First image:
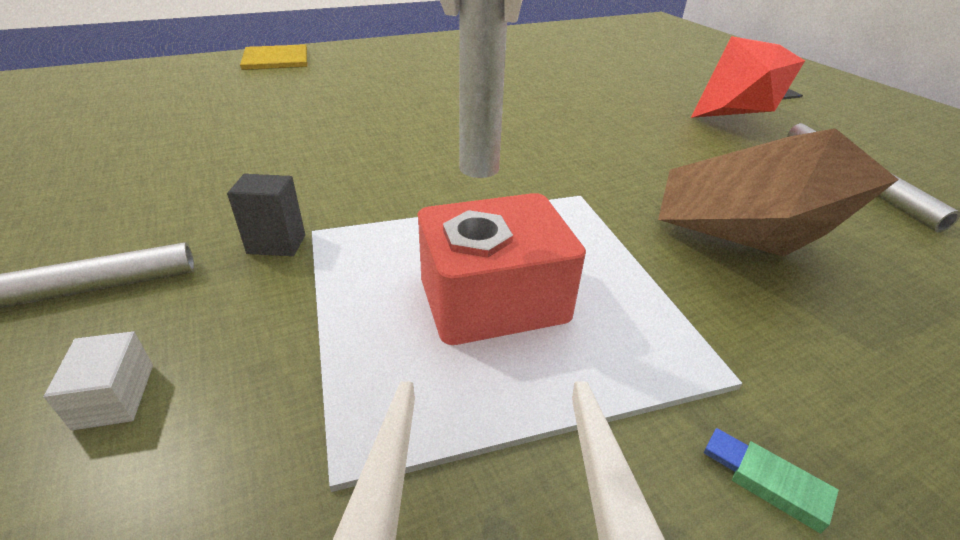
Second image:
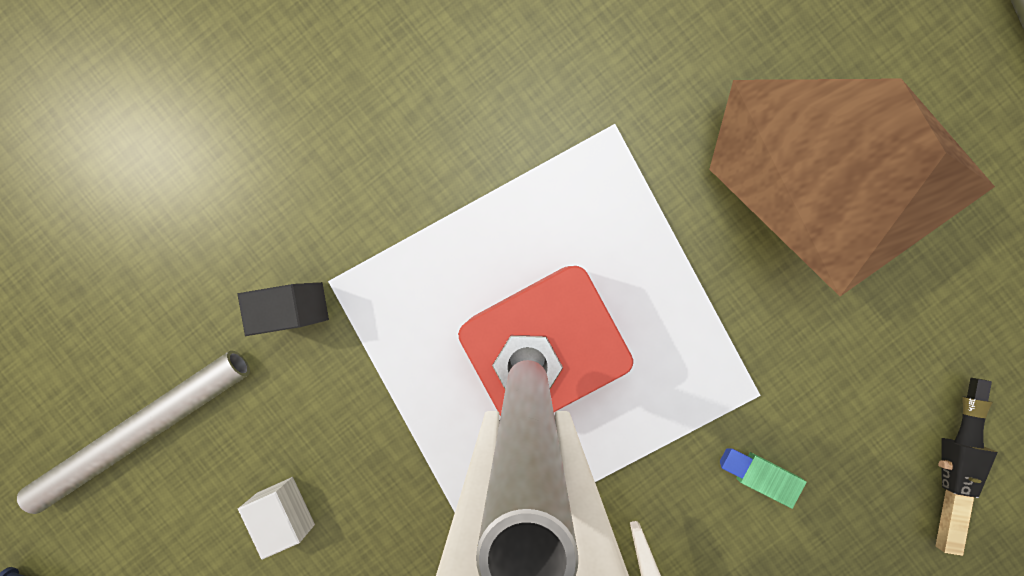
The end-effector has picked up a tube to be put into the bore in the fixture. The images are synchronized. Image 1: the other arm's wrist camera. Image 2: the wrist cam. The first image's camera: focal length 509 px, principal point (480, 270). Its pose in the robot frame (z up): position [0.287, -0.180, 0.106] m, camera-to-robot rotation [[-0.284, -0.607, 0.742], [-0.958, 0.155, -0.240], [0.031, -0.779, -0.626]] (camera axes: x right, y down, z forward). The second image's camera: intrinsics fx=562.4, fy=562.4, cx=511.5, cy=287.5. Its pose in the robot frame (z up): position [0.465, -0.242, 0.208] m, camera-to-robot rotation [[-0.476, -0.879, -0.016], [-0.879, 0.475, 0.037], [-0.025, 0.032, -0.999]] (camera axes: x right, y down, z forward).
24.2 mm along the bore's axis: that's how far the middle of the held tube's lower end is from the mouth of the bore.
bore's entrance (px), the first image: (477, 228)
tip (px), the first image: (479, 168)
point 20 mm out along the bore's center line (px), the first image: (479, 179)
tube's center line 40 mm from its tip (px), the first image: (482, 40)
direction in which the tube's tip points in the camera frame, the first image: [-0.03, 0.77, 0.63]
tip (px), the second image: (527, 380)
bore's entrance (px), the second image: (527, 367)
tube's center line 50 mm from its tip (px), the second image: (527, 423)
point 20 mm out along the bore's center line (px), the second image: (527, 377)
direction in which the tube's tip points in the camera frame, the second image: [0.03, -0.04, 1.00]
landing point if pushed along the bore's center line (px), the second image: (527, 367)
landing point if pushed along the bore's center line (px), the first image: (477, 228)
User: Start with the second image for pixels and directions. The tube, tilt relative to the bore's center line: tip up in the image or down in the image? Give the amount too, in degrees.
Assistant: up, 1°
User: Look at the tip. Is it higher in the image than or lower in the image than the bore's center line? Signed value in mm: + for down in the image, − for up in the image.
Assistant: 0
